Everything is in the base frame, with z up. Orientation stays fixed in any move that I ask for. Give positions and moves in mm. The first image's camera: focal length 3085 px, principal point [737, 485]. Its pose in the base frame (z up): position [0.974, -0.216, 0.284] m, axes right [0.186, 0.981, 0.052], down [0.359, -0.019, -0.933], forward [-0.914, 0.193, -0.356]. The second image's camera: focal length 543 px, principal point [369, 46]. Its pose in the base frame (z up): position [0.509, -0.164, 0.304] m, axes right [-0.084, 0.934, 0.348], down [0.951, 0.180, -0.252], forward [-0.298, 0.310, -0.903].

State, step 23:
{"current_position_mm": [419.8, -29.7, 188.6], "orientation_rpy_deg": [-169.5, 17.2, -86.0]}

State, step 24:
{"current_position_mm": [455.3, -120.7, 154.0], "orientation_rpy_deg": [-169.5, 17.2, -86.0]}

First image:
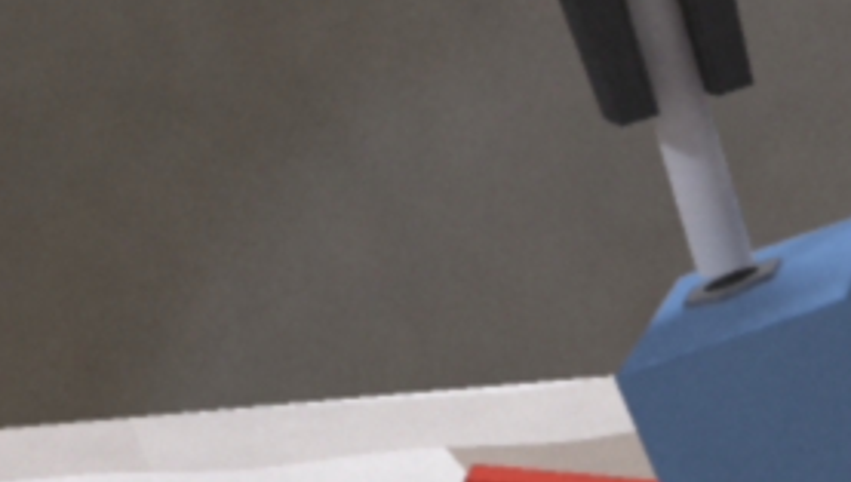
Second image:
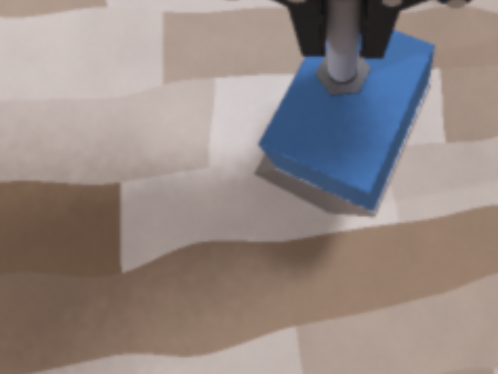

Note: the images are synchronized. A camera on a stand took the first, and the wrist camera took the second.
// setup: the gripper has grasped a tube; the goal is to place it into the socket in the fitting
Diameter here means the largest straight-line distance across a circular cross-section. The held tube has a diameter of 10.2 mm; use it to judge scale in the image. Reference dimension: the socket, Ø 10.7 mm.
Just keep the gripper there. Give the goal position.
[455.3, -120.7, 154.0]
